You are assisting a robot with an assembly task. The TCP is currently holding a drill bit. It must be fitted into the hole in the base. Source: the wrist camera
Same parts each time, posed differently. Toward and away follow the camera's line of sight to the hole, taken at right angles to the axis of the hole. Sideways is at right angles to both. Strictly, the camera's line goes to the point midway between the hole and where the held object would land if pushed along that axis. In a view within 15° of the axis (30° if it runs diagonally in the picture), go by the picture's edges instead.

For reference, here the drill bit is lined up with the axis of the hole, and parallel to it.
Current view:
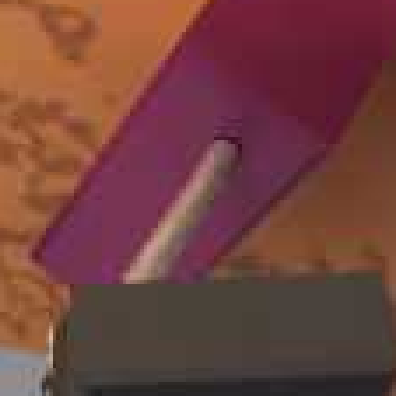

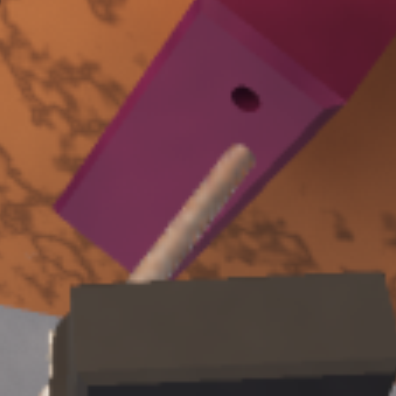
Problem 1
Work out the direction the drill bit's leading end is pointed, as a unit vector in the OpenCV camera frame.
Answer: [0.57, -0.71, 0.42]

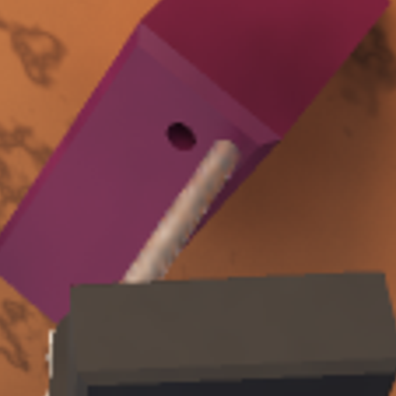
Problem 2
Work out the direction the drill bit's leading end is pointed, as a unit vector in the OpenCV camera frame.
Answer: [0.52, -0.73, 0.44]

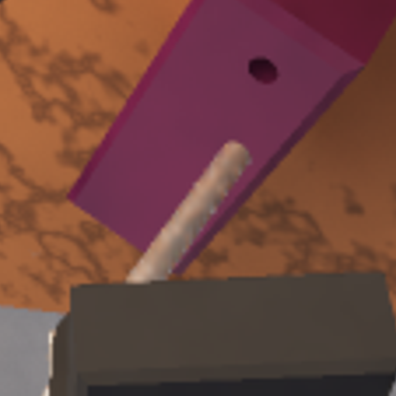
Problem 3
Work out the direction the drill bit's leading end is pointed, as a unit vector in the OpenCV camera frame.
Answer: [0.55, -0.72, 0.43]

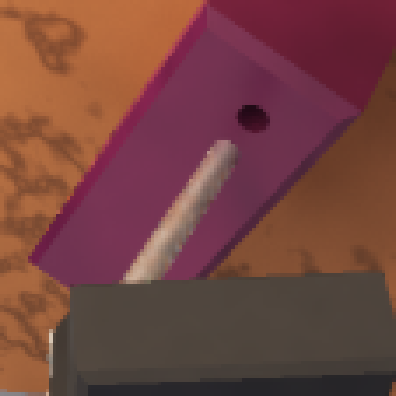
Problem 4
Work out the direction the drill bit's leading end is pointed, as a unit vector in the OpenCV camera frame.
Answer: [0.52, -0.73, 0.44]

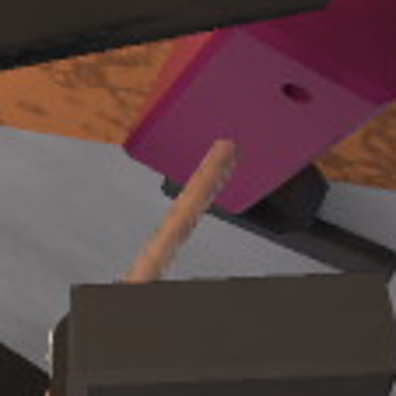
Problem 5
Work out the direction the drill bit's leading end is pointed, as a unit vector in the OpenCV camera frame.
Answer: [0.52, -0.73, 0.44]

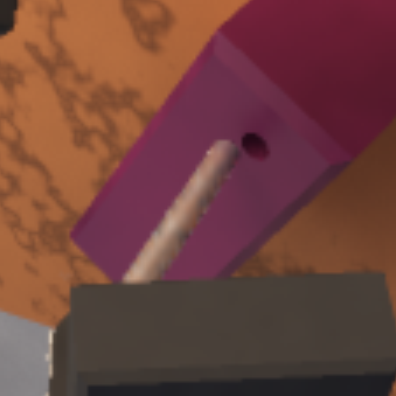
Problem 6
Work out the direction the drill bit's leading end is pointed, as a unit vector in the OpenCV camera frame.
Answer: [0.52, -0.73, 0.44]

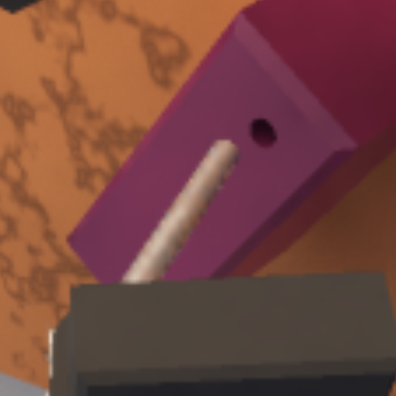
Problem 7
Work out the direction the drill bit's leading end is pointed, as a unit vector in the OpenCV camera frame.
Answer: [0.52, -0.73, 0.44]
